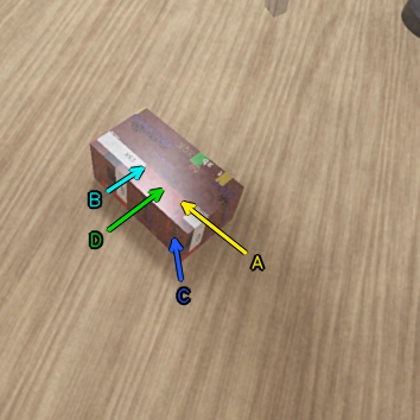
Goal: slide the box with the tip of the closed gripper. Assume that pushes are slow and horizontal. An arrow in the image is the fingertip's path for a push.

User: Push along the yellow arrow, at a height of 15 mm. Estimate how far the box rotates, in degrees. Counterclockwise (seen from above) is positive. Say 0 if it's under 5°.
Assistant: 0
